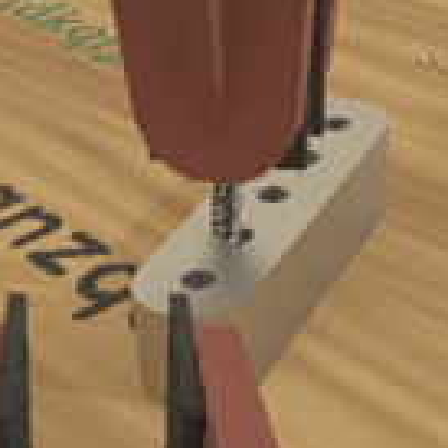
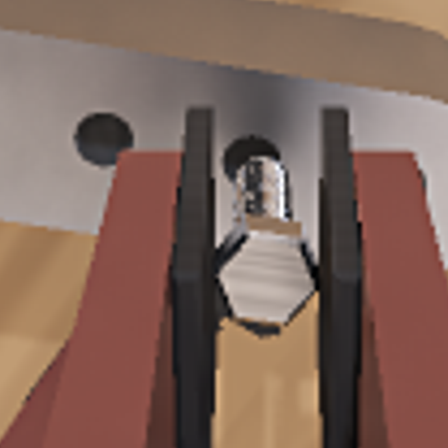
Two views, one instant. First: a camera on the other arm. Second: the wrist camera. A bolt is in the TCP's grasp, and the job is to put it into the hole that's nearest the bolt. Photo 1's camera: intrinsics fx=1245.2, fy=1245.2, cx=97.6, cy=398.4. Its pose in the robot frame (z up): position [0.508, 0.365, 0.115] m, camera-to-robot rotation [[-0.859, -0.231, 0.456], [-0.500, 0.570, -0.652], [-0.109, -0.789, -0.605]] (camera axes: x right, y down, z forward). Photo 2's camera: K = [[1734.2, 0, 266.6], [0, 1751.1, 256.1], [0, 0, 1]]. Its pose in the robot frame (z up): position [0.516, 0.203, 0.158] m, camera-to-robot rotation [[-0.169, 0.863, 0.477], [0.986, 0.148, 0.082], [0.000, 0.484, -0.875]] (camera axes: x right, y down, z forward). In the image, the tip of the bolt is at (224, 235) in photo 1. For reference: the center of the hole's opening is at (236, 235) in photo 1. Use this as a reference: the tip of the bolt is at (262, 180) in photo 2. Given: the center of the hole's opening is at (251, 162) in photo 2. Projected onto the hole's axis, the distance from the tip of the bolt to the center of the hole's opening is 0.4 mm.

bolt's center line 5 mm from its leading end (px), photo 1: (226, 207)
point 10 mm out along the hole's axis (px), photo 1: (234, 177)
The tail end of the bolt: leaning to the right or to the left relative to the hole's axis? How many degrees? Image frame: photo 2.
1° right
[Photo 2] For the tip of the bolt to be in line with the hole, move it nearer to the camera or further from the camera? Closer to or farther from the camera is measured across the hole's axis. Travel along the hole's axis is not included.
nearer
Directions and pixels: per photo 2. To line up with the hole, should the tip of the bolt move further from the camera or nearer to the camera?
nearer
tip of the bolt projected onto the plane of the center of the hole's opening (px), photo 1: (224, 237)
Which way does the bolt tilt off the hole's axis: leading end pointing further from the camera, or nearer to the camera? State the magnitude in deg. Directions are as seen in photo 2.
5° further
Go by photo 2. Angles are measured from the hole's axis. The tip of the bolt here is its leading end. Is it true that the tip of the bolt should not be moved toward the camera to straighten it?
No
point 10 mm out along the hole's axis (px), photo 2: (250, 214)
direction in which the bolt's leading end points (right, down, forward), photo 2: [-0.02, -0.40, 0.92]
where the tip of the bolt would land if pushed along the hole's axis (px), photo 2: (262, 179)
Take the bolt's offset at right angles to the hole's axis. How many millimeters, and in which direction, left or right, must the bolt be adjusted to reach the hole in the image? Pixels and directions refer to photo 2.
1 mm, left
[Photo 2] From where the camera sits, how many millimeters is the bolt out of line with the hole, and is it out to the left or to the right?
1 mm, to the right
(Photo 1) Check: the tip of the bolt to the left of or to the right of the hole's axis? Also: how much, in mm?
2 mm left
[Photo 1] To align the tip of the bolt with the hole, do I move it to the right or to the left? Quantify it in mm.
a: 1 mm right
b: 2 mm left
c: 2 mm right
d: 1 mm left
c
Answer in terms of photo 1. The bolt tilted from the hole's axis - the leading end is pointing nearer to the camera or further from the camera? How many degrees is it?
3° further
